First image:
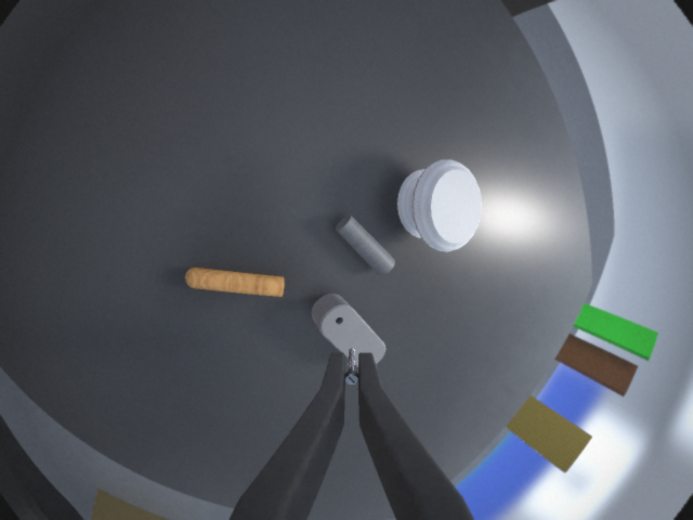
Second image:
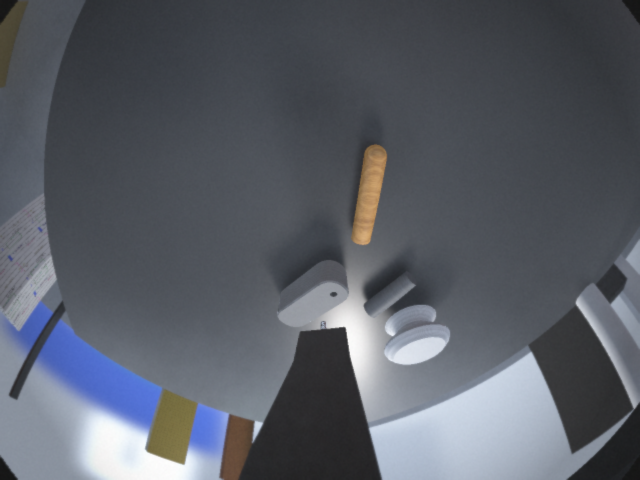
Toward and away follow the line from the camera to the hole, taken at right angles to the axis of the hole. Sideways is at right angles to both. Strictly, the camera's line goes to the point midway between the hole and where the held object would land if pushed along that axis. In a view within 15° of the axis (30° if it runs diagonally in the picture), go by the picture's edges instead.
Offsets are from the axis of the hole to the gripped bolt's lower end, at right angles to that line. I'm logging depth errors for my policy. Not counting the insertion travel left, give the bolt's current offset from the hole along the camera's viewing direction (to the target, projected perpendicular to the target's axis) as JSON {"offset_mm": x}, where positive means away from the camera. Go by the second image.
{"offset_mm": -1.1}
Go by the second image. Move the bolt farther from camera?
Yes
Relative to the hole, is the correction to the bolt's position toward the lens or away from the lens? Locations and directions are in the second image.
Away from the lens
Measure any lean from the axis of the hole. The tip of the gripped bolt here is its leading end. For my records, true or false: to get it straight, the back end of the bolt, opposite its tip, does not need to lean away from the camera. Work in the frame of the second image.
False
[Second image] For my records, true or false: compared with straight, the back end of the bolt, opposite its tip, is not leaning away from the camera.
True
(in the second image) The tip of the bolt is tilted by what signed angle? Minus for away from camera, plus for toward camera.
-22°
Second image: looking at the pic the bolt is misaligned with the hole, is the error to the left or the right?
to the left
